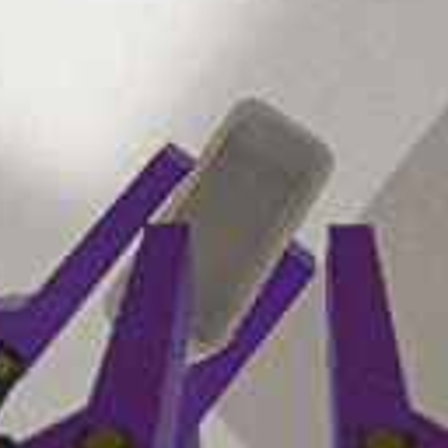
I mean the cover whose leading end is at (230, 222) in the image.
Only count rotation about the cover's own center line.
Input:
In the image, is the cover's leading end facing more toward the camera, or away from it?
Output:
Toward

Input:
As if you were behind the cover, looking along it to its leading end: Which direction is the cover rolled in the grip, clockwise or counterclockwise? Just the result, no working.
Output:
Clockwise

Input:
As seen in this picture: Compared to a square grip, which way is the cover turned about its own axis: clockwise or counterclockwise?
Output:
Counterclockwise

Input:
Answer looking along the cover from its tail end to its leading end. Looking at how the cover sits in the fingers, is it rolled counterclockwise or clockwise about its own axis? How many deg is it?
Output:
5° clockwise

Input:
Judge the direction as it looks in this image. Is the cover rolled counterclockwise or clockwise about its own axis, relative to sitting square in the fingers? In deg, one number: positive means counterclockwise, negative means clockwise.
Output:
5
